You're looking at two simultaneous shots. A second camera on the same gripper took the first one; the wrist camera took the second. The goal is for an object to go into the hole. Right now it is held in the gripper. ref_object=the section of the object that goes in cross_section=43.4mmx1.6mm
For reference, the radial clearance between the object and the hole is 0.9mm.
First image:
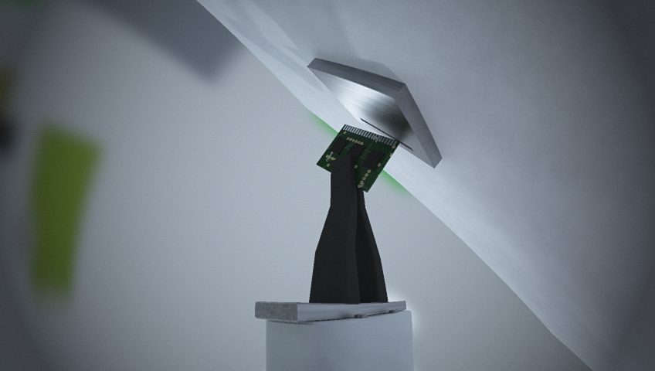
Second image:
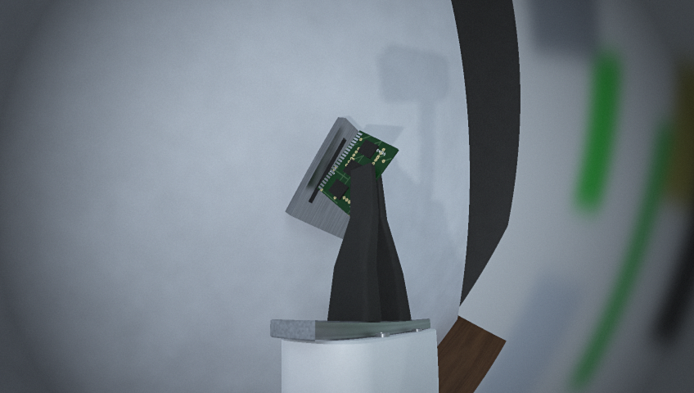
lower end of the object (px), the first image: [369, 132]
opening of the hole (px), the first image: [384, 132]
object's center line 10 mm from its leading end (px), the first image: [360, 145]
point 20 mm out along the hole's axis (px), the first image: [361, 159]
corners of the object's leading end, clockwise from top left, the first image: [345, 124], [398, 141], [399, 142], [346, 125]
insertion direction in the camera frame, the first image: [0.64, -0.76, -0.12]
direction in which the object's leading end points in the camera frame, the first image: [0.57, -0.82, 0.06]
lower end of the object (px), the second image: [339, 159]
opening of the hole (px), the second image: [327, 169]
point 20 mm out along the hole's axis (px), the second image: [349, 177]
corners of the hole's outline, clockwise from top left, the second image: [343, 137], [346, 140], [311, 203], [308, 201]
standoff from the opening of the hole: 4.3 mm
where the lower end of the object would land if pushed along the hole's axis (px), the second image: [334, 158]
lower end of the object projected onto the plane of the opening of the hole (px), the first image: [374, 126]
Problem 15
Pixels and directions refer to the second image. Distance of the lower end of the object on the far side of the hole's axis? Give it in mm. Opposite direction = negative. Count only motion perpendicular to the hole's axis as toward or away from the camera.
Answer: 2.3
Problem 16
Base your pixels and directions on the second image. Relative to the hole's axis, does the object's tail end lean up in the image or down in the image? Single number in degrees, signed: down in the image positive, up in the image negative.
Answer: 11.7
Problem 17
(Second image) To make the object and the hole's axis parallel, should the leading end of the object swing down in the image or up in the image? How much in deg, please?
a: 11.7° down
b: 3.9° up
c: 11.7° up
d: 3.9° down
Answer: a
